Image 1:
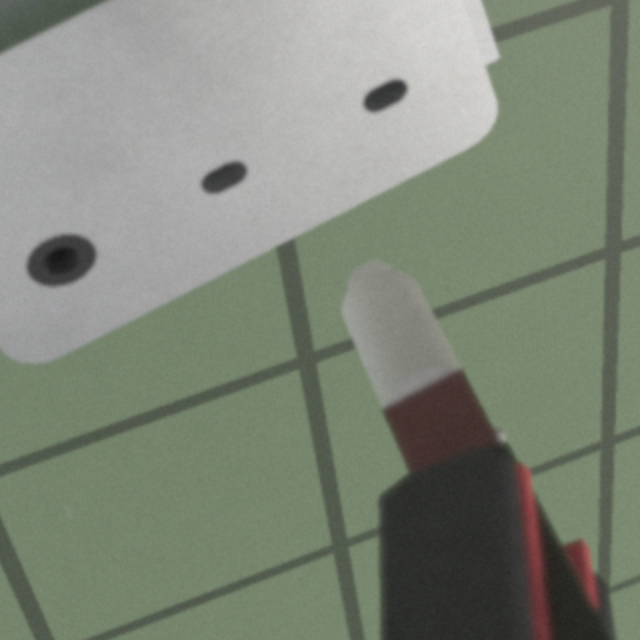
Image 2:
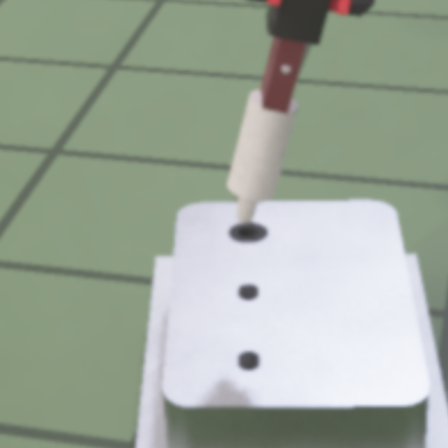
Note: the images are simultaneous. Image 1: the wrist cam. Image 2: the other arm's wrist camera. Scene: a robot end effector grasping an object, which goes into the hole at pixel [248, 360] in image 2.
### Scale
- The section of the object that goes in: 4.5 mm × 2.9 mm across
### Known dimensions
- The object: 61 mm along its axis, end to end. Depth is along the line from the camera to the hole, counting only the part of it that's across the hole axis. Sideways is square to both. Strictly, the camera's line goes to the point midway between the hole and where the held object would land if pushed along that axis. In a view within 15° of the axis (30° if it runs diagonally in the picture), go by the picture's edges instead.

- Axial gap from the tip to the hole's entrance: 19.9 mm
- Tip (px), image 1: (367, 273)
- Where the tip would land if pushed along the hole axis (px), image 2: (246, 321)
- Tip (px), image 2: (243, 217)
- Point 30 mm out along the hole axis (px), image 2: (245, 195)
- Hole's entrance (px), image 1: (385, 95)
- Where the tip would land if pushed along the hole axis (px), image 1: (298, 143)
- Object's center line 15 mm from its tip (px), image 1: (411, 364)
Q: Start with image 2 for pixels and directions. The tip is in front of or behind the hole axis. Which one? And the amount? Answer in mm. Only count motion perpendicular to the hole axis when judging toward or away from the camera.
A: Behind, 10.4 mm
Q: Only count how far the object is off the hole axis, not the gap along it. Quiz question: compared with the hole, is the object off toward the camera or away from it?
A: Away from it
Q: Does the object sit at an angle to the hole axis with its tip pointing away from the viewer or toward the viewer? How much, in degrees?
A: Toward, 2 deg
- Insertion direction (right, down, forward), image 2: [0.03, 0.90, 0.43]
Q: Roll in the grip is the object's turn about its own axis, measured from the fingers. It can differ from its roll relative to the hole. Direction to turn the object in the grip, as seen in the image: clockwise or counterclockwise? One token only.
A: counterclockwise
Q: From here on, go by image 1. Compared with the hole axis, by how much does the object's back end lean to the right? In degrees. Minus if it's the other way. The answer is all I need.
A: -1
